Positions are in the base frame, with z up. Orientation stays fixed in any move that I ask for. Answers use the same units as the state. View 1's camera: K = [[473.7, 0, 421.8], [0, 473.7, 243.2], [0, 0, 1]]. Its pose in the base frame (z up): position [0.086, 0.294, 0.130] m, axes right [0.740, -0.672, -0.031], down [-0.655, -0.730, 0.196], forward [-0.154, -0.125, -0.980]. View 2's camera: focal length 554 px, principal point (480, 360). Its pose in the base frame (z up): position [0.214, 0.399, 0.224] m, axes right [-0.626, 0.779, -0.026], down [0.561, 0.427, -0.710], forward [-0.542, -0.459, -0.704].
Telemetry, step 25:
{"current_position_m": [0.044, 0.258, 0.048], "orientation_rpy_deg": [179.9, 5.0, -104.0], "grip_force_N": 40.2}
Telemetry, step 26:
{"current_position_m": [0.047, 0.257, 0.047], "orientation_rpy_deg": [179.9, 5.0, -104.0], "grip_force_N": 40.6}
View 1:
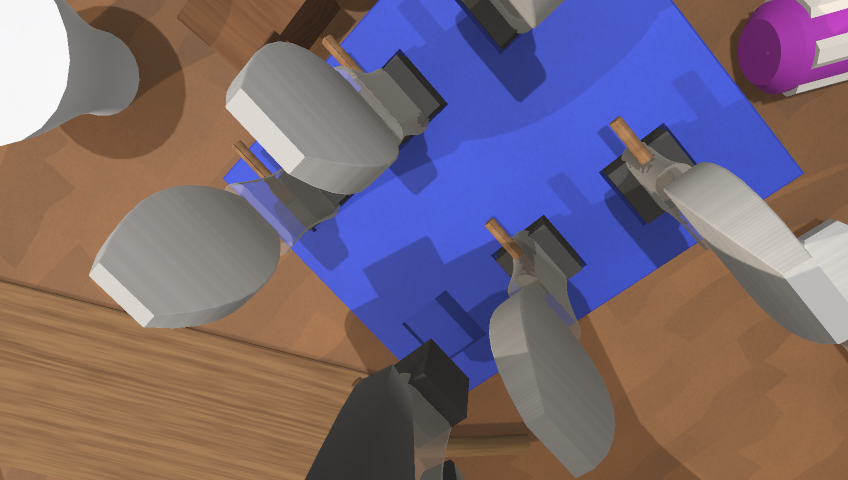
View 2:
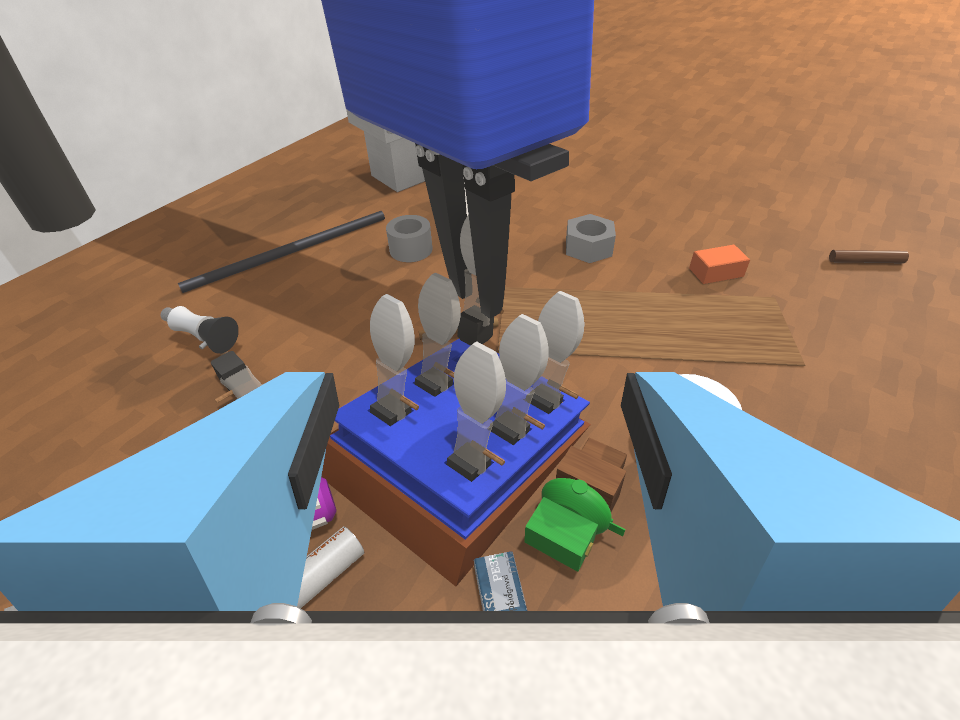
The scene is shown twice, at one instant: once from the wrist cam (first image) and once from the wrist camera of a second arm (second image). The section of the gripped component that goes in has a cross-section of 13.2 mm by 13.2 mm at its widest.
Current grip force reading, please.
40.6 N

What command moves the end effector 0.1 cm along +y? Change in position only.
[0.000, 0.001, 0.000]

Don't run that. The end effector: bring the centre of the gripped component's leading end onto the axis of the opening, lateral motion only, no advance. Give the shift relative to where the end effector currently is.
[0.005, 0.003, 0.001]
